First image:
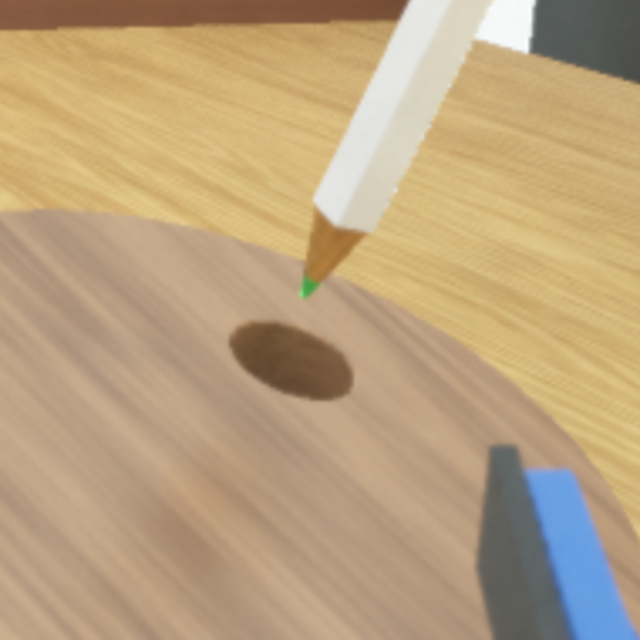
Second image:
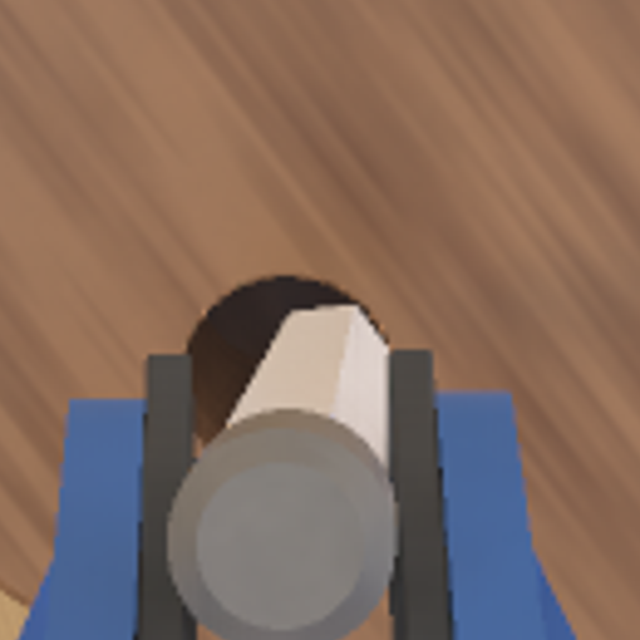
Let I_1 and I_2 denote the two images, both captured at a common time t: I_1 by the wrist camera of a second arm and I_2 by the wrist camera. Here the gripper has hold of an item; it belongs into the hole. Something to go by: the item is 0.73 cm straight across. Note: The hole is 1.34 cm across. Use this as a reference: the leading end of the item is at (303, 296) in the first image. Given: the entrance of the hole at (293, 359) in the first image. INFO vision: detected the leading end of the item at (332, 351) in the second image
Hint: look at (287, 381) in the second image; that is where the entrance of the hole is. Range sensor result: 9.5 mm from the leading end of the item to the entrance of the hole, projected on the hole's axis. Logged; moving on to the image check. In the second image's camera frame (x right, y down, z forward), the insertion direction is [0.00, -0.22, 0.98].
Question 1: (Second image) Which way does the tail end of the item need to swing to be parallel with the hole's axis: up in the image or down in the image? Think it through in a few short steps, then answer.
Leading end at (332, 351)
50 mm back along its center line: (314, 419)
If it were straight, that would be at (349, 547)
The difference has a component of 126.4 px up in the image
At about 21.36 px/mm, that's 126.4 / 21.36 = 5.9 mm
Its tail end leans asin(5.9 / 50) = 7° that way, so its leading end points down in the image
=> Down
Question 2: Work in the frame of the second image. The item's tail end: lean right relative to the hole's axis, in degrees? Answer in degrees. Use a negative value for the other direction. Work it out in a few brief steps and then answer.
Leading end at (332, 351)
50 mm back along its center line: (314, 419)
If it were straight, that would be at (349, 547)
The difference has a component of 35.3 px left
At about 21.87 px/mm, that's 35.3 / 21.87 = 1.6 mm
Its tail end leans asin(1.6 / 50) = 2° that way, so its leading end points right
=> -2
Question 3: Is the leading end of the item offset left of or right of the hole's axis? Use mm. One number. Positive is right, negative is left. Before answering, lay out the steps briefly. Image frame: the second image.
Leading end at (332, 351), hole at (287, 381)
Gap along the axis ≈ 9.5 mm
Pushed straight in, it lands at (330, 324)
Its miss has a component of 43.3 px right
Scale that way ≈ 15.97 px/mm
Offset = 43.3 / 15.97 = 2.7 mm
=> 2.7
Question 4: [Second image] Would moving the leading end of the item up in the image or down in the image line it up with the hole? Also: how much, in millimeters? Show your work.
Leading end at (332, 351), hole at (287, 381)
Gap along the axis ≈ 9.5 mm
Pushed straight in, it lands at (330, 324)
Its miss has a component of 57.5 px up in the image
Scale that way ≈ 15.72 px/mm
Offset = 57.5 / 15.72 = 3.7 mm
=> Down, 3.7 mm
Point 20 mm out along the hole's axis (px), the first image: (362, 192)
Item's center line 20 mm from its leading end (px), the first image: (385, 134)
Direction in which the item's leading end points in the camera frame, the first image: [-0.31, 0.67, 0.68]
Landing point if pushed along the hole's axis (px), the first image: (271, 373)
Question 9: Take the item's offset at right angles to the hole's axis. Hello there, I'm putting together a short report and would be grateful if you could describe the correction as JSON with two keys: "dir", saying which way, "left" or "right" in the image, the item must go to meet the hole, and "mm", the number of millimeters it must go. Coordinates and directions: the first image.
{"dir": "right", "mm": 1.5}
